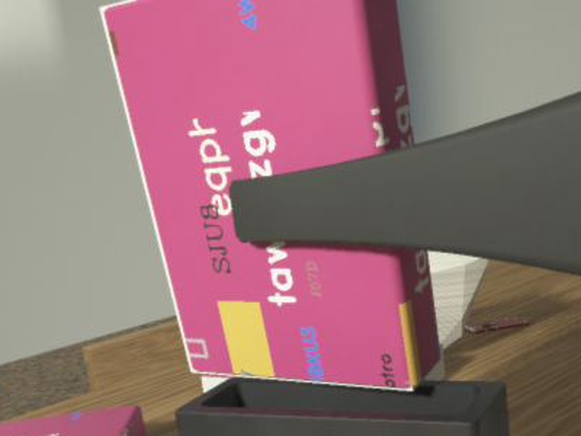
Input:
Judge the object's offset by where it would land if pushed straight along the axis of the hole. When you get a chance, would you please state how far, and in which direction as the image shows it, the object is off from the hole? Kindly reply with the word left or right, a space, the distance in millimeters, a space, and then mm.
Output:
left 5.8 mm

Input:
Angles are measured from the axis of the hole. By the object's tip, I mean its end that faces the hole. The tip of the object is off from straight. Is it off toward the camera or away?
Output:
away

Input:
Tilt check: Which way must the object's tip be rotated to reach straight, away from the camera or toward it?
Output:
The tip must be rotated 8° toward the camera.

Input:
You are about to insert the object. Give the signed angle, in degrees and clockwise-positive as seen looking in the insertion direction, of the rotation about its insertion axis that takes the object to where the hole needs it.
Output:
-6°

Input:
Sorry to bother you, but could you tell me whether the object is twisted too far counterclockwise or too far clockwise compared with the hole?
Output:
Clockwise

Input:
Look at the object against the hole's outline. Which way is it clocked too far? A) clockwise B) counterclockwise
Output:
A

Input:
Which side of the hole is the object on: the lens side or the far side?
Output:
the far side

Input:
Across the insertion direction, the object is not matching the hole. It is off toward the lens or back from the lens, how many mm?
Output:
Back from the lens, 20.0 mm.

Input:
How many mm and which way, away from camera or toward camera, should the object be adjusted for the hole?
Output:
20.0 mm toward the camera.

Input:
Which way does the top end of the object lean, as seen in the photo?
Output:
Left
